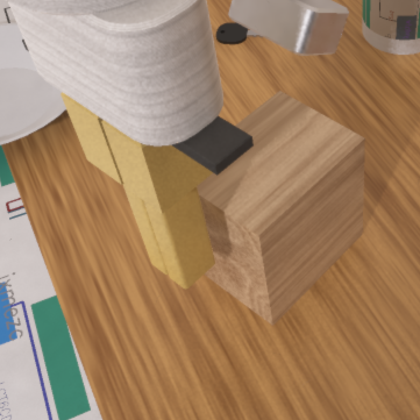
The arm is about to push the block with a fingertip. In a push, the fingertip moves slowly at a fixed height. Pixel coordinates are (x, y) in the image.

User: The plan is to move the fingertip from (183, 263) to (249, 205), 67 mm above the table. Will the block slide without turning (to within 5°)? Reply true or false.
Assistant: true
